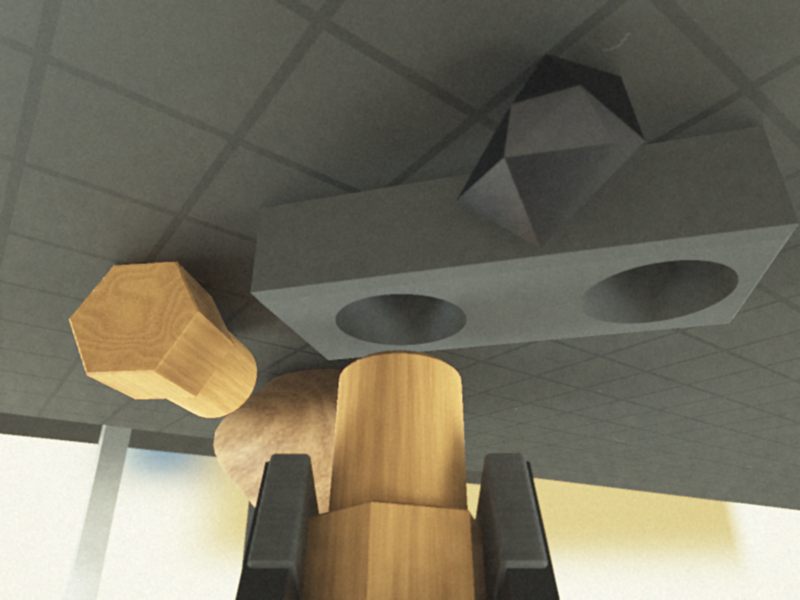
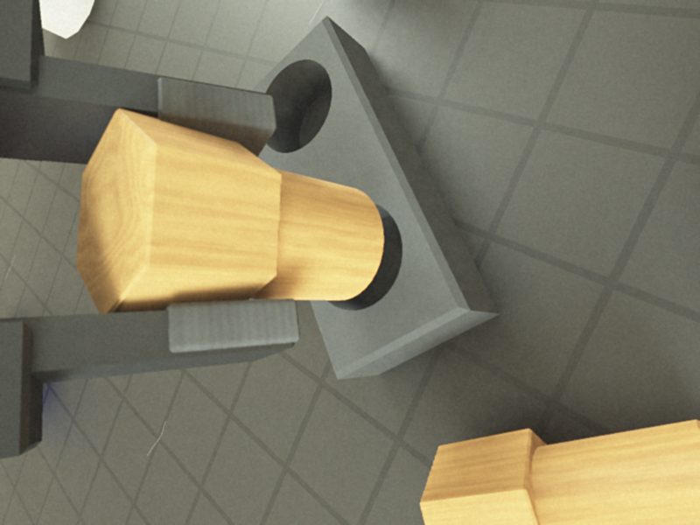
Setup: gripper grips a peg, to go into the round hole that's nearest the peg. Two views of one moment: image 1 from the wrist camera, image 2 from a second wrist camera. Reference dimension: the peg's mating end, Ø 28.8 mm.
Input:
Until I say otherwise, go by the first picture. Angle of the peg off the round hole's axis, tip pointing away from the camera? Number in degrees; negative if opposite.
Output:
9

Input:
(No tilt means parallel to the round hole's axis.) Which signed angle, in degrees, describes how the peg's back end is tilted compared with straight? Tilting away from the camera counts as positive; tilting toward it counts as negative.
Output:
-9°

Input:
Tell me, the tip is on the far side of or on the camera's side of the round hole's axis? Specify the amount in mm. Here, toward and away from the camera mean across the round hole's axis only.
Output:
Far side, 5.5 mm

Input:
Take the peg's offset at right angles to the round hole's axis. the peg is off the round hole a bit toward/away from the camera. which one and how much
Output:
away, 5.5 mm
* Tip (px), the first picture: [400, 375]
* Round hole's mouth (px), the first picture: [401, 322]
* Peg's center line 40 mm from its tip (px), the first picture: [397, 556]
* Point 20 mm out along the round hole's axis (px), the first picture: [401, 404]
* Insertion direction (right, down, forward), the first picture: [0.00, -0.90, 0.43]
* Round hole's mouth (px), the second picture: [353, 255]
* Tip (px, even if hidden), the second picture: [345, 244]
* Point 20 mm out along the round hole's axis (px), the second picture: [308, 244]
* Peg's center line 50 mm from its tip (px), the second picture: [156, 219]
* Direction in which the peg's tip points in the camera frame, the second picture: [0.70, 0.07, 0.71]
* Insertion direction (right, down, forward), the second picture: [0.57, 0.13, 0.81]
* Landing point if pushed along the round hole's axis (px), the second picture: [369, 250]
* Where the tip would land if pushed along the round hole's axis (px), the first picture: [400, 330]

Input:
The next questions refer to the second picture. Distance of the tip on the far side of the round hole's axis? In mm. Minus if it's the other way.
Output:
-5.0

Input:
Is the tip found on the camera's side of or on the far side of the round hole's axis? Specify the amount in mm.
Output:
Camera's side, 5.0 mm

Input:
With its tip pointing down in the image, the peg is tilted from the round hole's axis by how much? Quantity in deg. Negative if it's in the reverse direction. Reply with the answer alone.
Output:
-5
